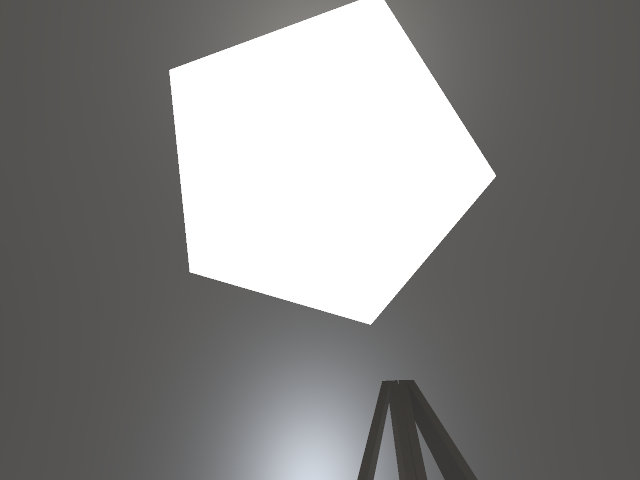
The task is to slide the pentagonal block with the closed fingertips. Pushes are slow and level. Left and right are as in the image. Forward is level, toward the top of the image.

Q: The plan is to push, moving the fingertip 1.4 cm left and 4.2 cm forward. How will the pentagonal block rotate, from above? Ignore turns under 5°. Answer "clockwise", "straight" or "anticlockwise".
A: straight

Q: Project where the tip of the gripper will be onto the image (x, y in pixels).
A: (331, 197)

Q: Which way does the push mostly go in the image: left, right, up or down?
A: up

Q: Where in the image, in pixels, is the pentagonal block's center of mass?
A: (322, 153)

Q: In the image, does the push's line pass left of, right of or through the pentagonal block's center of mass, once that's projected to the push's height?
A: Through it

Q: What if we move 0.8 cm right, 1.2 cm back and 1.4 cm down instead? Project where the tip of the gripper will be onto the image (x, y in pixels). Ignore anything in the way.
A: (420, 396)

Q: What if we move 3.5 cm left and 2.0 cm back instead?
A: (238, 465)

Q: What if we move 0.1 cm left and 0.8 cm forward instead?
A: (393, 358)

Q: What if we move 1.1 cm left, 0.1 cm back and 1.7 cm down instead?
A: (341, 350)

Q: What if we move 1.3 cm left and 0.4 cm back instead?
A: (335, 406)
